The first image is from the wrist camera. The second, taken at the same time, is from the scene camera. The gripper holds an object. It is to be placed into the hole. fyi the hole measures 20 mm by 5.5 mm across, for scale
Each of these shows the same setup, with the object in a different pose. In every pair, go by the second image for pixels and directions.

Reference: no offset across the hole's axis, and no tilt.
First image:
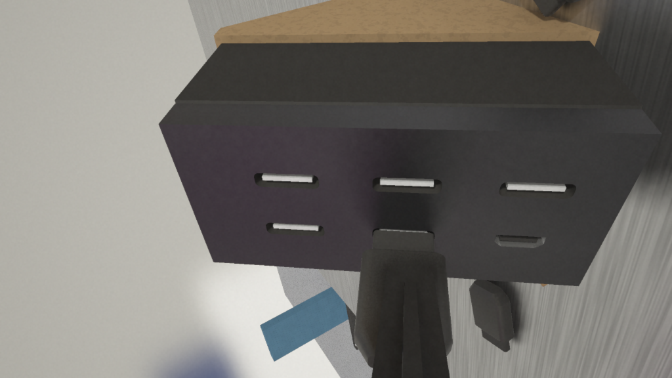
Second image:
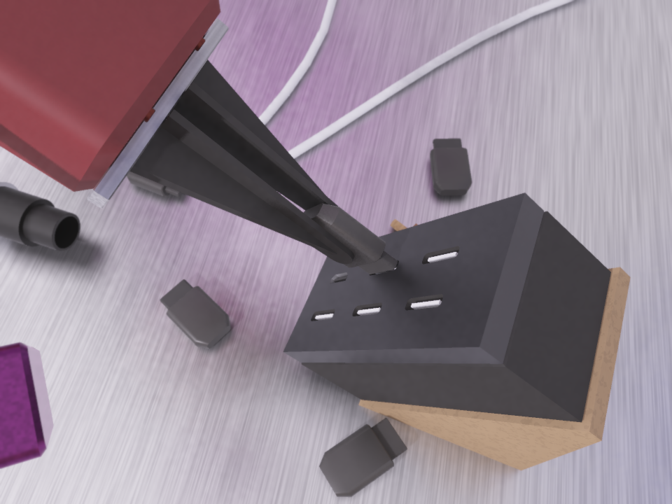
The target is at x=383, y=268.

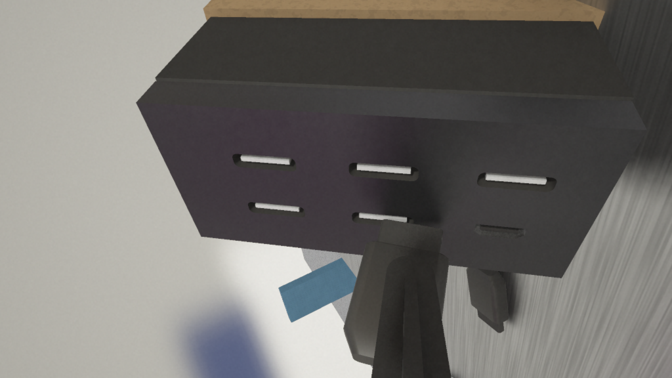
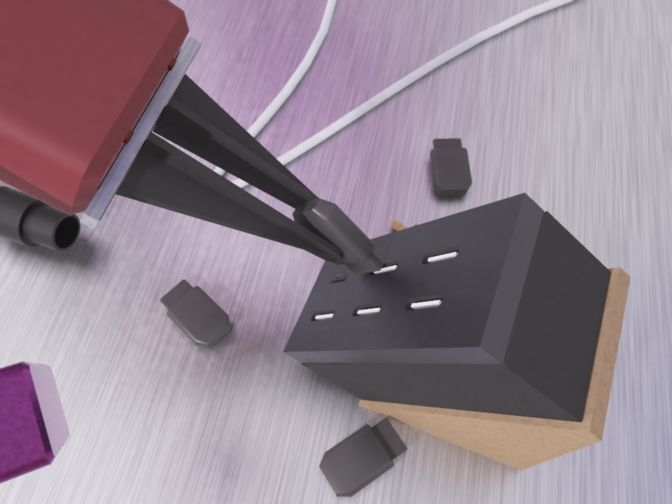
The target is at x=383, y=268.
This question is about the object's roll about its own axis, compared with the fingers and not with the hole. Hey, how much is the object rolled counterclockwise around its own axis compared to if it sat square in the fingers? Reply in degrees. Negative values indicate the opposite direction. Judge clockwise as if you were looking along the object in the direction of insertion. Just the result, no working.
-1

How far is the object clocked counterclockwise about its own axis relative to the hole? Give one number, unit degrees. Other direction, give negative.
0

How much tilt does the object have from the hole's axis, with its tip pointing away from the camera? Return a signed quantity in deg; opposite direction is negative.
+2

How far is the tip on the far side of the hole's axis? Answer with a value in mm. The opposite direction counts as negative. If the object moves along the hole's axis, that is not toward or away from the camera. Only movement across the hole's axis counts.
+8.5

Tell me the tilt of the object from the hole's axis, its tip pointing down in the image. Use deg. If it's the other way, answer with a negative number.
+8
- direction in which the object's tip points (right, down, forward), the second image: [0.65, 0.63, 0.42]
